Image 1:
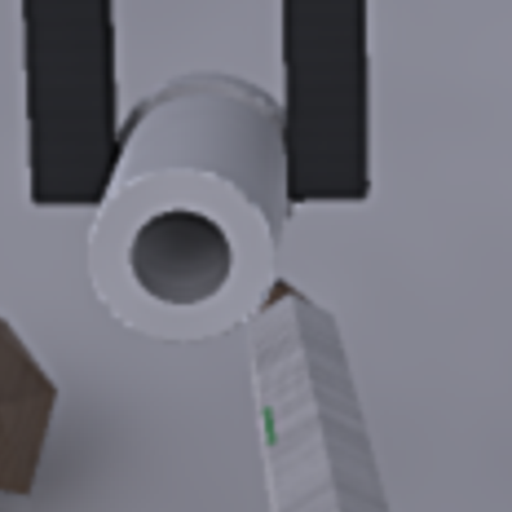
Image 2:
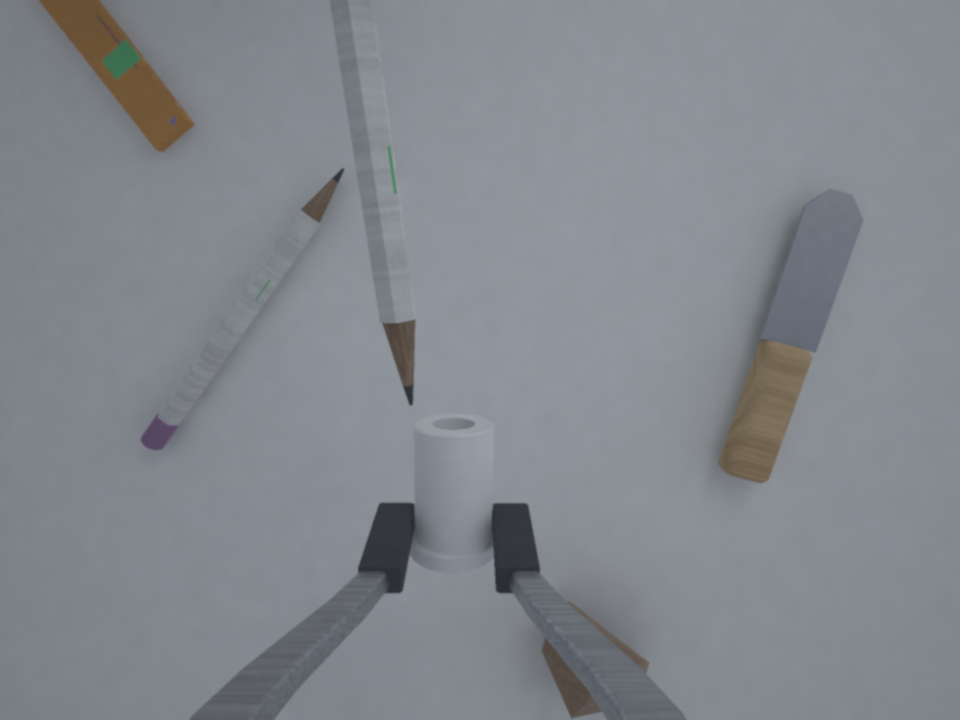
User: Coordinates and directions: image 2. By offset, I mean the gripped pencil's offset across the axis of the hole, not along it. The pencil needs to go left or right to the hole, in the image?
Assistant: Right

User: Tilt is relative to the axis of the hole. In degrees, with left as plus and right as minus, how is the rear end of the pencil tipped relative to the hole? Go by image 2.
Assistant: +7°

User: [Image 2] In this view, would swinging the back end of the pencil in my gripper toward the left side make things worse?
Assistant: Yes

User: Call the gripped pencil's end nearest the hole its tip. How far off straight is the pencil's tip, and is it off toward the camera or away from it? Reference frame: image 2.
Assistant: 5°, away from the camera

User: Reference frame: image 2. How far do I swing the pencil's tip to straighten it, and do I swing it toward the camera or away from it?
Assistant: 5°, toward the camera

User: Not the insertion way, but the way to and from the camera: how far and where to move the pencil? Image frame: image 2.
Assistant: 2 mm closer to the camera

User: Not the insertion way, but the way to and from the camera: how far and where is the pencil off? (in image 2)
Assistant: 2 mm too far from the camera
